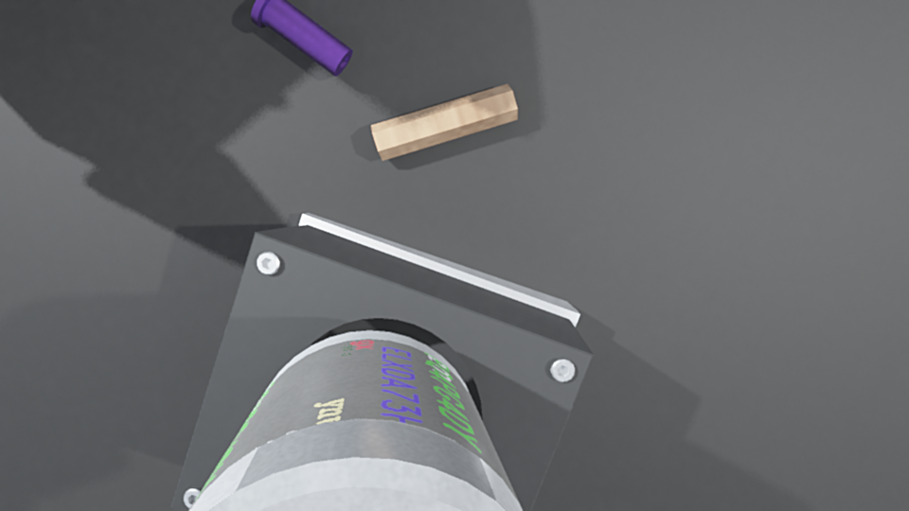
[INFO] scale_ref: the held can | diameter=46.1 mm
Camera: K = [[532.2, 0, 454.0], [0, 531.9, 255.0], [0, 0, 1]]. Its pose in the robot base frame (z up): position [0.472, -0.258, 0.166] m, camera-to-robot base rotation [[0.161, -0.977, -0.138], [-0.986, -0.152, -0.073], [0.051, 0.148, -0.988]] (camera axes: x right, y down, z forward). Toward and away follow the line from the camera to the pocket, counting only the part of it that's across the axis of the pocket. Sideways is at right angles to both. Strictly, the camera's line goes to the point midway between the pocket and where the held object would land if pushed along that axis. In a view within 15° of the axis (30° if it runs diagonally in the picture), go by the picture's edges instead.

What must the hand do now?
Swing the held can's back end 9 degrees to the left and 6 degrees away from the viewer, pivoting on its leading end. Shift the held can 0.7 mm to the right and 1.0 mm away from the viewer. Then slide it straight in.

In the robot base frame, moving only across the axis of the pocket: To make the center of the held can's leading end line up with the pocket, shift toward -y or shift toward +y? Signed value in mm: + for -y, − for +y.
+0.4

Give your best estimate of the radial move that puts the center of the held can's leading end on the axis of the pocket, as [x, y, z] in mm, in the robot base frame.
[-1.1, -0.4, 0.1]

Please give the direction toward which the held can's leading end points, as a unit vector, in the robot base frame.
[-0.07, 0.07, -1.00]

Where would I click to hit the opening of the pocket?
[381, 417]

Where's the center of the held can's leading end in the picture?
[368, 435]

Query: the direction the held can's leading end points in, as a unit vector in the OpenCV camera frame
[-0.13, -0.09, 0.99]

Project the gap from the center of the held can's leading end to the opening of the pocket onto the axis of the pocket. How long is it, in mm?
12.5 mm

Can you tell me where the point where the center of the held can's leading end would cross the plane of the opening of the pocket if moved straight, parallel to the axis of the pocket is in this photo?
[380, 412]

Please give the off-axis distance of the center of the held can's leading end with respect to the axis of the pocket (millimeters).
1.2 mm
